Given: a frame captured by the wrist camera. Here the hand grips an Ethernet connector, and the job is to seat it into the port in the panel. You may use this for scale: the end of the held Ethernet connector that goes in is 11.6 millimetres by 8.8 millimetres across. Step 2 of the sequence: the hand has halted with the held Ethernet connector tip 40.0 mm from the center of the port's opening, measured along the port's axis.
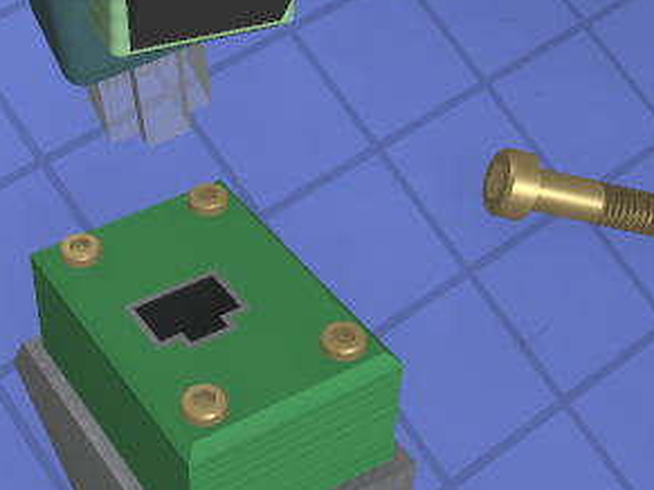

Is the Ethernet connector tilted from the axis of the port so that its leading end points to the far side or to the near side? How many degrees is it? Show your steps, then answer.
If it were straight, the Ethernet connector would be seen about 55° from end-on
It's seen about 36° from end-on
Its back end leans 55 - 36 = 19° to the near side, so its leading end points to the far side
=> 19° to the far side
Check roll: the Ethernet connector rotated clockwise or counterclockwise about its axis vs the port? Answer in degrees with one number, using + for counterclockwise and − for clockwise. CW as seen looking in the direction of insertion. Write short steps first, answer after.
Across its leading end, its midline runs from [100, 122] to [198, 82]
Matched to the port, that would run from [103, 127] to [195, 78]
So it's rolled about 8° clockwise
=> -8
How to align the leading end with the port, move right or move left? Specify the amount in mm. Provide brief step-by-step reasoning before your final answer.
Leading end at [149, 102], port at [187, 307]
Gap along the axis ≈ 40.0 mm
Pushed straight in, it lands at [163, 359]
Its miss has a component of 25.4 px left
Scale that way ≈ 7.69 px/mm
Offset = 25.4 / 7.69 = 3.3 mm
=> 3.3 mm right
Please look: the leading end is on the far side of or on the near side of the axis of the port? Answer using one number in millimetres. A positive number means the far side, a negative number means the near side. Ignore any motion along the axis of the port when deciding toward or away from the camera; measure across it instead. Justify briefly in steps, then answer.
Leading end at [149, 102], port at [187, 307]
Gap along the axis ≈ 40.0 mm
Pushed straight in, it lands at [163, 359]
Its miss has a component of 50.6 px to the near side
Scale that way ≈ 5.49 px/mm
Offset = 50.6 / 5.49 = 9.2 mm
=> -9.2
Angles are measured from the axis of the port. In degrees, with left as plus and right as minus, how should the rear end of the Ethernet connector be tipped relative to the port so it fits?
-3°
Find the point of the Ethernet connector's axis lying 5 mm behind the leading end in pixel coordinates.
[145, 74]
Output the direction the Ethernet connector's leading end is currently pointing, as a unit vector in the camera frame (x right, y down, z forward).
[0.10, 0.50, 0.86]
